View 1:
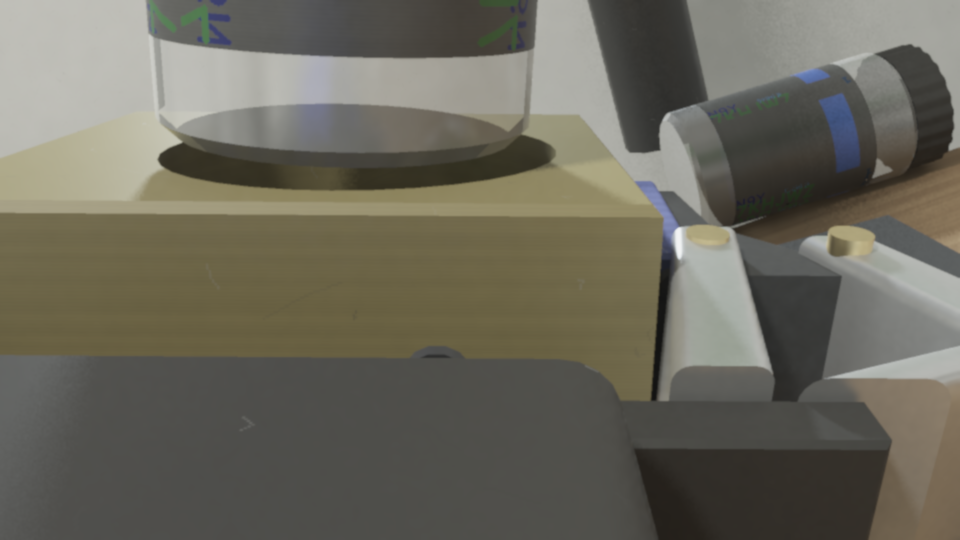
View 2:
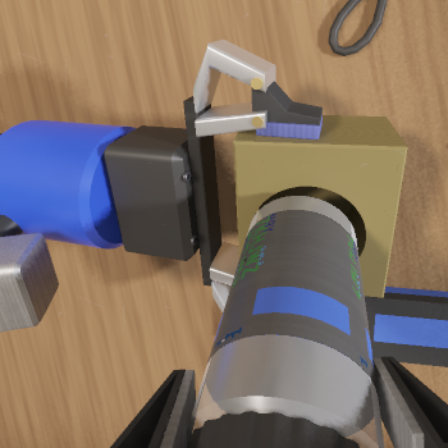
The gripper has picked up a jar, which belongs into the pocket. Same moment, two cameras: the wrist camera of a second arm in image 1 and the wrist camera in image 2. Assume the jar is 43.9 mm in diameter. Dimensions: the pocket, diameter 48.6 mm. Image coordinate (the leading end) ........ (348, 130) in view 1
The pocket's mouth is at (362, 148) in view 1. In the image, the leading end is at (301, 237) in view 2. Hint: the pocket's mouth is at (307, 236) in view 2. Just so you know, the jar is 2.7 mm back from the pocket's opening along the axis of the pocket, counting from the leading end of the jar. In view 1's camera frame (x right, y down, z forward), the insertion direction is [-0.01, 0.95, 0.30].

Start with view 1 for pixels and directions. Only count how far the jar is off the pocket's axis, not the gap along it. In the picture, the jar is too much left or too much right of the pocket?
Too much left

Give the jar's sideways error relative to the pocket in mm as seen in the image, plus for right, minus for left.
-1.6 mm
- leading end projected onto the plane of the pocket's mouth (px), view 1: (349, 152)
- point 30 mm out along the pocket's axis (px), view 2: (307, 292)
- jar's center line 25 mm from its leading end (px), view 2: (297, 285)

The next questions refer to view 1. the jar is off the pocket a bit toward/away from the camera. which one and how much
toward, 2.3 mm
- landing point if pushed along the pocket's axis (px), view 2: (301, 233)

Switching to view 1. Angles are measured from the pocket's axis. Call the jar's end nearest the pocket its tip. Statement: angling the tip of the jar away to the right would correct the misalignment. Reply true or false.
true
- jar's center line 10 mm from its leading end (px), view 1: (348, 45)

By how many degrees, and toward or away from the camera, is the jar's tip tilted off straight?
2 degrees, away from the camera.

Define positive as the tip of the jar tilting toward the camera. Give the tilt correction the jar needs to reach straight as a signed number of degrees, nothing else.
2
